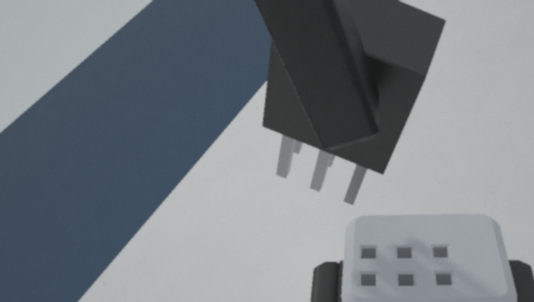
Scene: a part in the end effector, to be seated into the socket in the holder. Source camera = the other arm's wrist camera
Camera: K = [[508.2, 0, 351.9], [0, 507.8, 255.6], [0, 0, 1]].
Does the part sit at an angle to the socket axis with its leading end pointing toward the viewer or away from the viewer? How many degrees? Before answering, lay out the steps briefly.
If it were straight, the part would be seen about 53° from end-on
It's seen about 41° from end-on
Its tail end leans 53 - 41 = 12° toward the viewer, so its leading end points away from the viewer
Answer: 12 degrees away

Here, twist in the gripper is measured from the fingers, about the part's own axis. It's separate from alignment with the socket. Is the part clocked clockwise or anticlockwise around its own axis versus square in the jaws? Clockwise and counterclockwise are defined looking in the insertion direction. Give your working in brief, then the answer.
Across its leading end, its midline runs from (284,158) to (359,188)
Square in the fingers, that would run from (282,165) to (361,182)
So it's rolled about 13° clockwise
Answer: clockwise

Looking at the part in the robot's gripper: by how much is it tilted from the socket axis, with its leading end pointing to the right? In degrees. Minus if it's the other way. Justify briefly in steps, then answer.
Leading end at (322,173)
30 mm back along its center line: (352,67)
If it were straight, that would be at (307,43)
The difference has a component of 44.6 px to the right
At about 5.5 px/mm, that's 44.6 / 5.5 = 8.1 mm
Its tail end leans asin(8.1 / 30) = 16° that way, so its leading end points to the left
Answer: -16

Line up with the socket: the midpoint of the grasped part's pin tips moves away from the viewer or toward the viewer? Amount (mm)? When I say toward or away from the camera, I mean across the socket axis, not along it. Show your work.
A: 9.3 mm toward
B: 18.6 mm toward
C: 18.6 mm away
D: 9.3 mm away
Leading end at (322,173), socket at (405,264)
Gap along the axis ≈ 11.4 mm
Pushed straight in, it lands at (326,211)
Its miss has a component of 56.3 px away from the viewer
Scale that way ≈ 3.02 px/mm
Offset = 56.3 / 3.02 = 18.6 mm
Answer: B

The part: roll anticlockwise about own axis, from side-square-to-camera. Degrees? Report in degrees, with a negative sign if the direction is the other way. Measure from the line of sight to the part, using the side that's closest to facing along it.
-7

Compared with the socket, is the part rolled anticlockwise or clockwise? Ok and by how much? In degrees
14 degrees clockwise

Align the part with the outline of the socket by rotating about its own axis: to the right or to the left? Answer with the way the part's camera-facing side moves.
right
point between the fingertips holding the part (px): (356,76)
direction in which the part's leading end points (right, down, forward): [-0.23, 0.50, 0.84]
